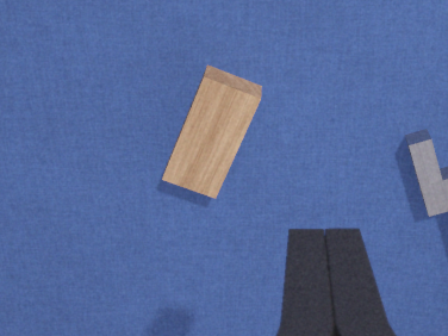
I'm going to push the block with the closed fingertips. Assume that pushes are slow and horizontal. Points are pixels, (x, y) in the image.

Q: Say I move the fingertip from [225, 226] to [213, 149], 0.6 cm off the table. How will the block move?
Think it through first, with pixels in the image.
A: In the image, it goes mostly up.
The center of mass is at [211, 133].
The push's line passes through the center of mass.
Pushing up, through the center of mass, slides it with almost no turn.
Answer: It slides along with almost no turn.
